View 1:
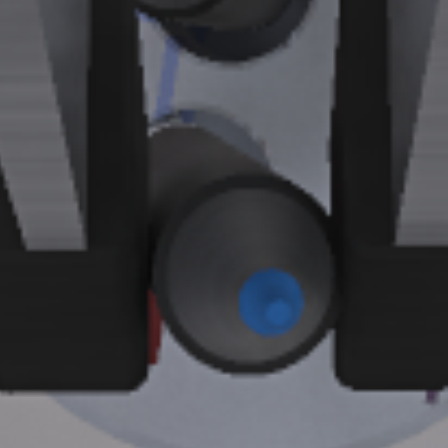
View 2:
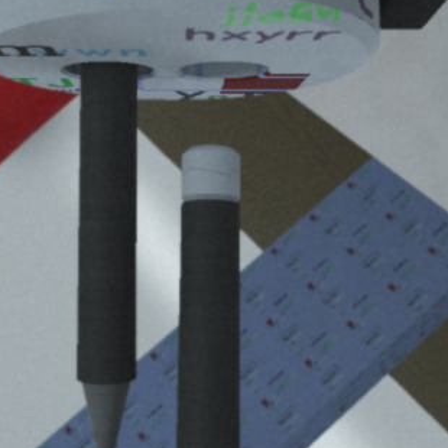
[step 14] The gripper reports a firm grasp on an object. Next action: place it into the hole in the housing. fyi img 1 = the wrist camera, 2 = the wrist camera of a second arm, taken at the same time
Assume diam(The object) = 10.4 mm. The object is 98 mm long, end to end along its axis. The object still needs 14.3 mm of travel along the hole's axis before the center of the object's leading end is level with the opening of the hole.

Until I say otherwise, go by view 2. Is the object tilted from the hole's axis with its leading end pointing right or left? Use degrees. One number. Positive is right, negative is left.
+1
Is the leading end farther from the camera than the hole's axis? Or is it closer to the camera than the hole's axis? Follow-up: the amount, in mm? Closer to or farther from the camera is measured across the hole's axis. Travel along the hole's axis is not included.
0.4 mm farther
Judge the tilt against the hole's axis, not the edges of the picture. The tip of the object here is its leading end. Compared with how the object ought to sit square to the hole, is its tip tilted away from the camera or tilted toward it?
Away from the camera
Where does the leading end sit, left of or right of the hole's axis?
Left
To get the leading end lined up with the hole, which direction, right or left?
Right
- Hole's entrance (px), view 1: (192, 199)
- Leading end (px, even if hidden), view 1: (176, 182)
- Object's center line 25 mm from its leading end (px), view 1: (191, 201)
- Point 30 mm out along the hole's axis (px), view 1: (159, 223)
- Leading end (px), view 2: (210, 150)
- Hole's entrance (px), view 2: (223, 72)
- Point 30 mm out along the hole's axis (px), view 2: (224, 238)
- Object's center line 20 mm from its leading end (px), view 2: (209, 262)
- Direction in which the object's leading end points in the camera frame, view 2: [0.02, -0.97, 0.23]
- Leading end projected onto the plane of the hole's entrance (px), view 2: (210, 72)
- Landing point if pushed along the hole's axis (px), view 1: (190, 173)
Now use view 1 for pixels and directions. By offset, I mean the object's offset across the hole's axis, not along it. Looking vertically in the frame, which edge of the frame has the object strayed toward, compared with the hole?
The top edge
